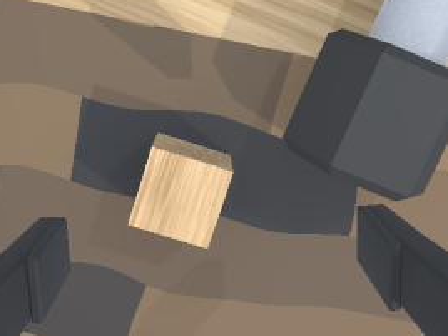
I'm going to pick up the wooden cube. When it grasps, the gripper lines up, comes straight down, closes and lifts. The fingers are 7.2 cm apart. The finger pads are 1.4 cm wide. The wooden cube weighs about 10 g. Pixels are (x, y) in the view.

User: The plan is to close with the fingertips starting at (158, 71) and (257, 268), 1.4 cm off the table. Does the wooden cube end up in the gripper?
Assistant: No
